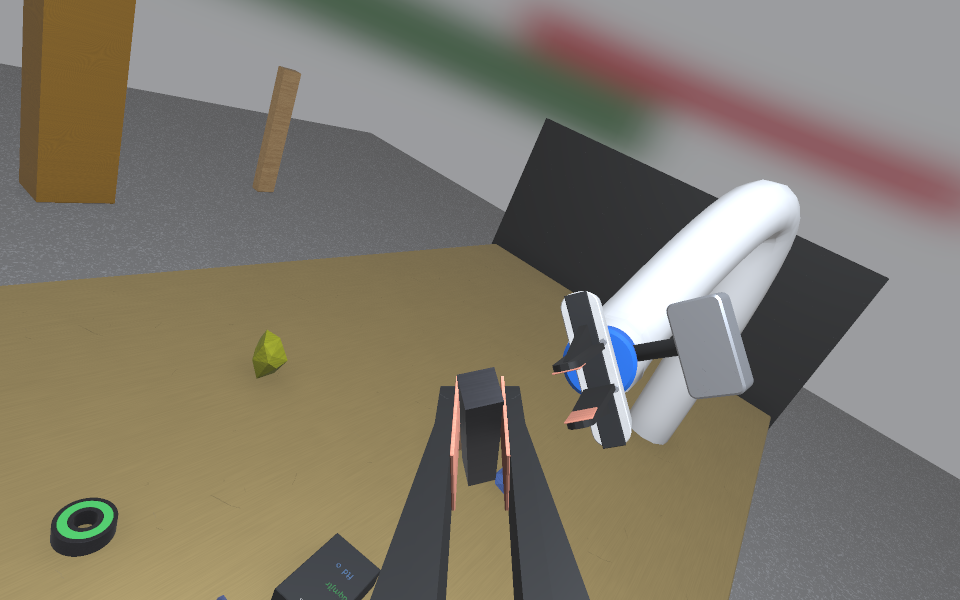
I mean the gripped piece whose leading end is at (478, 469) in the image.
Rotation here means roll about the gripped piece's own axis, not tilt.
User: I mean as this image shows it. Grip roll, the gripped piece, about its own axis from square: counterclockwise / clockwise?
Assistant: counterclockwise
